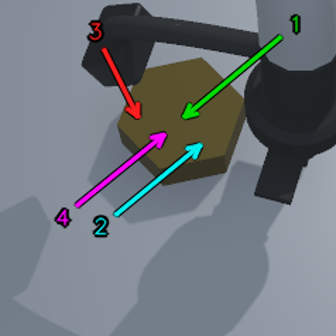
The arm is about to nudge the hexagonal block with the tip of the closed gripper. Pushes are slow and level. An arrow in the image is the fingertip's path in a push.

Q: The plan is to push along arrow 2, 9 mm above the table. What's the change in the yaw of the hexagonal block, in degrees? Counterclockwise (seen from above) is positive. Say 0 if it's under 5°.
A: 35
